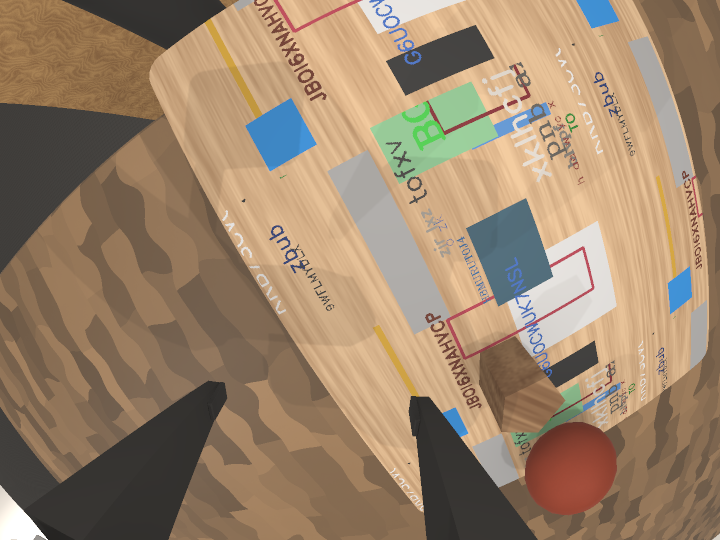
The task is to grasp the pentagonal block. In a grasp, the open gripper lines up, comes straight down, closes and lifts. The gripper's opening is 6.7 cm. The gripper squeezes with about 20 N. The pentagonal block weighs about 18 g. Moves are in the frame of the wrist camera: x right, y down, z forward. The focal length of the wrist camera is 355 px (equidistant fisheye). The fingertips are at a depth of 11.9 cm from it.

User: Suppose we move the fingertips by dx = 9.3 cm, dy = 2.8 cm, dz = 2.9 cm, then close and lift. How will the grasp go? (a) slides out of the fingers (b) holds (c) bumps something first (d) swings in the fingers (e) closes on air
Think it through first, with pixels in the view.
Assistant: Open fingertips: [454, 428] and [575, 417]
Their height above the table: 3.5 cm
Way in: clear.
The fingers overlap it by 0.5 cm from their tips.
Width at the pads: 2.3 cm
Once gripped, the pads press on it about 20° from head-on.
Weight: about 18 g
Center of mass: [517, 384], 1.3 cm horizontally from the middle of where it's gripped
The pads can hold that.
Answer: b
